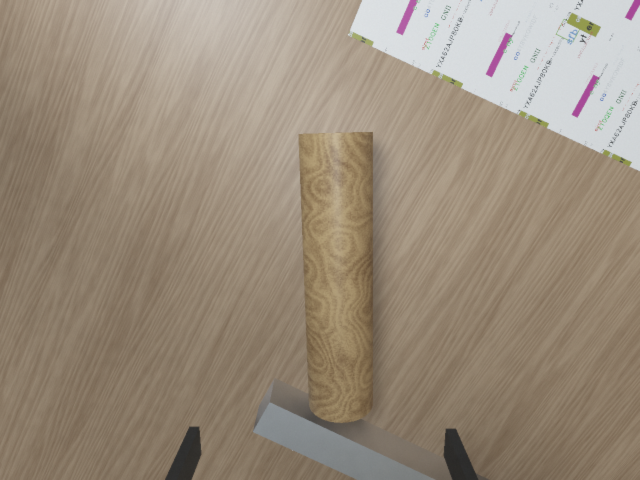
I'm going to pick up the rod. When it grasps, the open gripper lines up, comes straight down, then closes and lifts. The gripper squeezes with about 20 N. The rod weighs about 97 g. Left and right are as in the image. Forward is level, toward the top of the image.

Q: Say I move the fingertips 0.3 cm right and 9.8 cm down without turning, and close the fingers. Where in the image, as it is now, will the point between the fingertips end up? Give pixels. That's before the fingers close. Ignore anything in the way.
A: [329, 313]

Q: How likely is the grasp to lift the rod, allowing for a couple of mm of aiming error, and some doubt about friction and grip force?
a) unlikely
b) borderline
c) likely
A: b

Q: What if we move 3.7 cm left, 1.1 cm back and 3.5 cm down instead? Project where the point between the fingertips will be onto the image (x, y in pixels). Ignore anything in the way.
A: [228, 403]

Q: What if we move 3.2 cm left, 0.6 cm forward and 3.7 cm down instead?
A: [240, 360]
